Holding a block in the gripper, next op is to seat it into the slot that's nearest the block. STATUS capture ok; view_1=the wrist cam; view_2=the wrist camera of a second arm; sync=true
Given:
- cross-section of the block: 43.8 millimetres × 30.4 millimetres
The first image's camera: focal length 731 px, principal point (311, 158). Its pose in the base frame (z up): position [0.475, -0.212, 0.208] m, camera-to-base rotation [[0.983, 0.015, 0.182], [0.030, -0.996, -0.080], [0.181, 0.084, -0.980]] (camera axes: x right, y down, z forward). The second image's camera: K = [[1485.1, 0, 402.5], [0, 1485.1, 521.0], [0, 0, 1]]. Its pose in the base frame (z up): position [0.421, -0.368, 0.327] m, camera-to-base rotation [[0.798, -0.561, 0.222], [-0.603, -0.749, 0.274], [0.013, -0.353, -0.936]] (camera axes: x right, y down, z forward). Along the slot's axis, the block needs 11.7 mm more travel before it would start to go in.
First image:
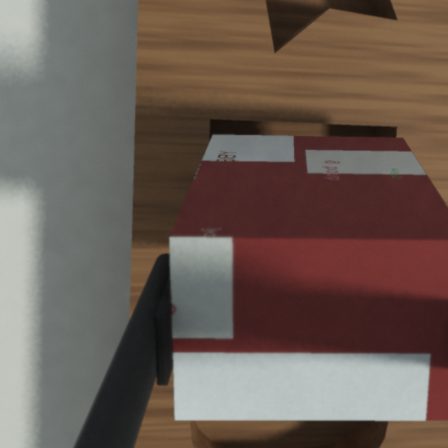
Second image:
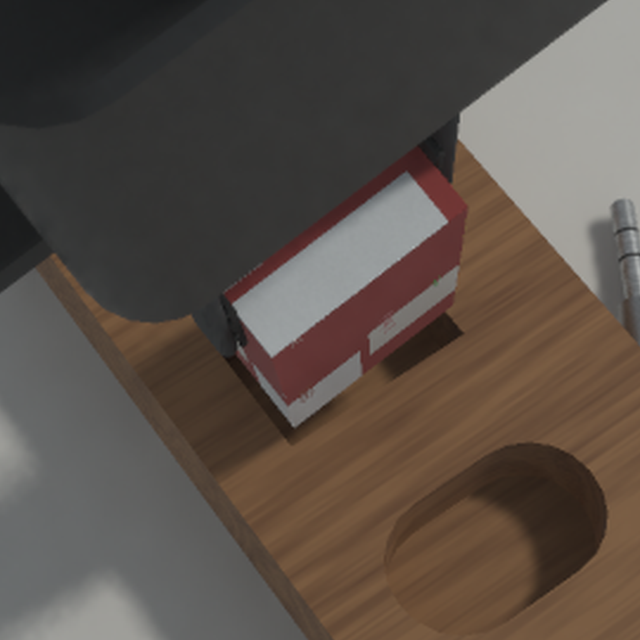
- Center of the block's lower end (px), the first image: (306, 198)
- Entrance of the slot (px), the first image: (302, 190)
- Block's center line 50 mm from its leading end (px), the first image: (314, 291)
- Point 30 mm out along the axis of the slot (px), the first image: (326, 208)
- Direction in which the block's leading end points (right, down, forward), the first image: [-0.03, -0.26, 0.96]
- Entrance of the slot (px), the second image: (334, 334)
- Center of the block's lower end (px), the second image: (330, 312)
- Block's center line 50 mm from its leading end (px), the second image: (320, 240)
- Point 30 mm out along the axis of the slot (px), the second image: (330, 265)
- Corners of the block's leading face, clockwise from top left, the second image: (208, 320), (366, 199), (452, 305), (294, 427)
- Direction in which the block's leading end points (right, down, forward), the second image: [-0.01, 0.13, 0.99]
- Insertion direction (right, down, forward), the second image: [-0.01, 0.35, 0.94]
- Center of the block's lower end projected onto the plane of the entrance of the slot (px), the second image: (332, 337)
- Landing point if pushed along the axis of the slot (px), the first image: (298, 192)

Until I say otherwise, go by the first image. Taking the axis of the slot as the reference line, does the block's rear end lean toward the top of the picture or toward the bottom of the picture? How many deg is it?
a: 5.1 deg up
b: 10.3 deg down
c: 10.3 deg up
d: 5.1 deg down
b

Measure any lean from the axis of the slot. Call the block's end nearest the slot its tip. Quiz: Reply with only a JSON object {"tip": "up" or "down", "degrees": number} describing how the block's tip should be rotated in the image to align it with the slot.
{"tip": "down", "degrees": 10.3}

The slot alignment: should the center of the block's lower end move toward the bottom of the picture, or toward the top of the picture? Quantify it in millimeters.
0 mm

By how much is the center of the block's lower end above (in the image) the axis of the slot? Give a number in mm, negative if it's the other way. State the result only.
0

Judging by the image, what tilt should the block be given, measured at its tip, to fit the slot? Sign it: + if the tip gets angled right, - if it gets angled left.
-8.4°

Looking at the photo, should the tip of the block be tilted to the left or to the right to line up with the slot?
To the left.

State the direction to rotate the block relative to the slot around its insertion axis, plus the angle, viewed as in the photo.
clockwise, 2.4°

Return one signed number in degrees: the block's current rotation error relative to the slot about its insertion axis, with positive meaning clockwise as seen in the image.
-2.4

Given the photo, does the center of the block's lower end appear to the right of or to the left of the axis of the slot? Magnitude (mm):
Left, 1 mm
